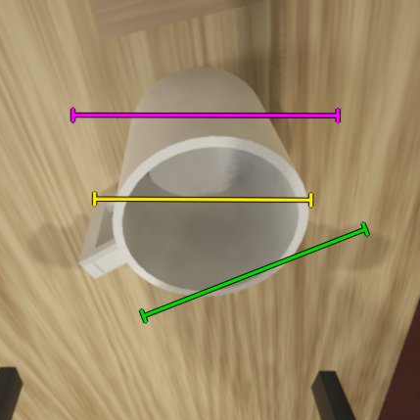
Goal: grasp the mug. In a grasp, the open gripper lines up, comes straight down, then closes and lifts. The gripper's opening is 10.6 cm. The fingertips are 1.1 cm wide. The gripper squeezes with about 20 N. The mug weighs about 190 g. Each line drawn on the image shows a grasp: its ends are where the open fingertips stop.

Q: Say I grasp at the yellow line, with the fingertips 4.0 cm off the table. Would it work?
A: Yes.
